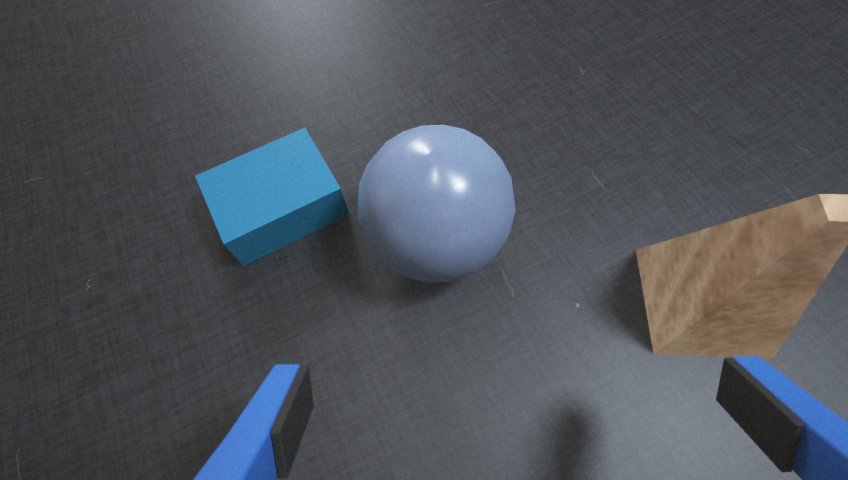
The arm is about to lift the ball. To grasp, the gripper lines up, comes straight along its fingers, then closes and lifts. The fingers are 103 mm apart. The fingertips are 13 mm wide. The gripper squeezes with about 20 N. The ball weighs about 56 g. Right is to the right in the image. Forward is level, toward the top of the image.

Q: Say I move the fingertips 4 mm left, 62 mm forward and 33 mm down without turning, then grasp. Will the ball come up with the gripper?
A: Yes.

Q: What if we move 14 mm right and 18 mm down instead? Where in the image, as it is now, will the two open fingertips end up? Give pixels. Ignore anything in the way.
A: (374, 396) and (734, 390)
